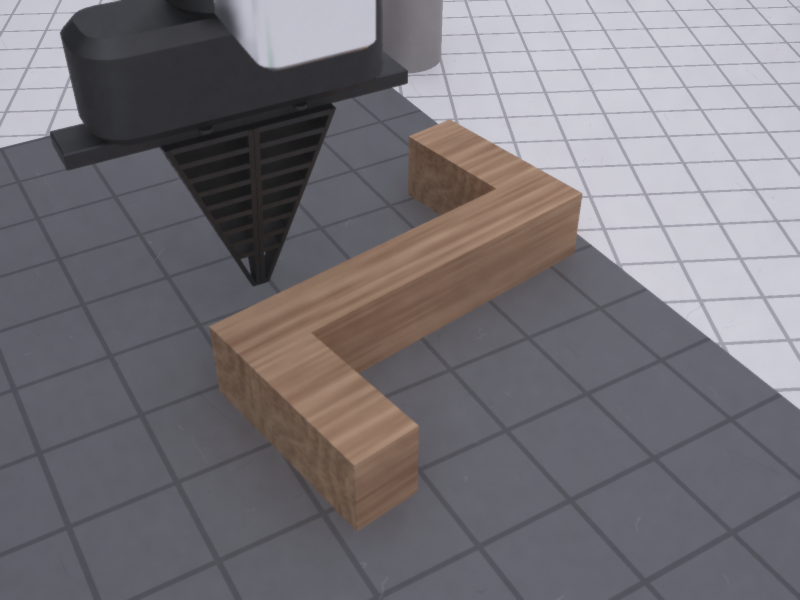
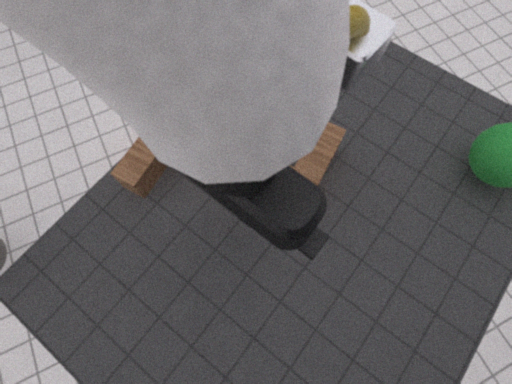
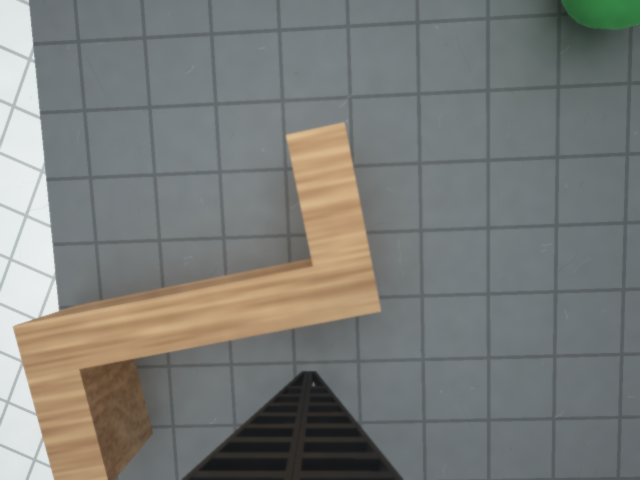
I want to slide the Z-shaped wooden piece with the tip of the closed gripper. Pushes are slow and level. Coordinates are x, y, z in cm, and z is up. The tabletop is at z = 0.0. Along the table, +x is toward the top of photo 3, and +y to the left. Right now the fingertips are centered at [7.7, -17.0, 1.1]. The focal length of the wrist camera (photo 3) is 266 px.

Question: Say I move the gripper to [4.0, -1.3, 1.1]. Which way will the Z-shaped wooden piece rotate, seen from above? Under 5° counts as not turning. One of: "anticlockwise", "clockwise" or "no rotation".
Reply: clockwise

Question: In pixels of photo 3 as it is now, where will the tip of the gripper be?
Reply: [16, 439]

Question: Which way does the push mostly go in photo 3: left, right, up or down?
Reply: left

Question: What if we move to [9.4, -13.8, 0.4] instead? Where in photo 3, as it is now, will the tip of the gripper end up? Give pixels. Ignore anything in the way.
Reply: [249, 337]

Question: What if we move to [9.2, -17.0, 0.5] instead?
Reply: [309, 342]

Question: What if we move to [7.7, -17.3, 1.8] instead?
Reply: [314, 383]
